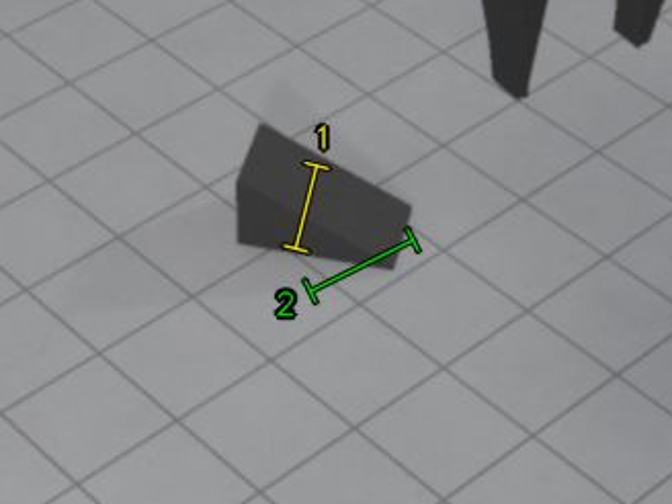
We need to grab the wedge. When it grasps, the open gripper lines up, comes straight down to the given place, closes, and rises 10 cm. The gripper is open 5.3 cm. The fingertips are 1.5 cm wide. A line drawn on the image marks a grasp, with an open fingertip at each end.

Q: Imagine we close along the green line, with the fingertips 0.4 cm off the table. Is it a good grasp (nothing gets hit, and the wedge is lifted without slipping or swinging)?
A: No
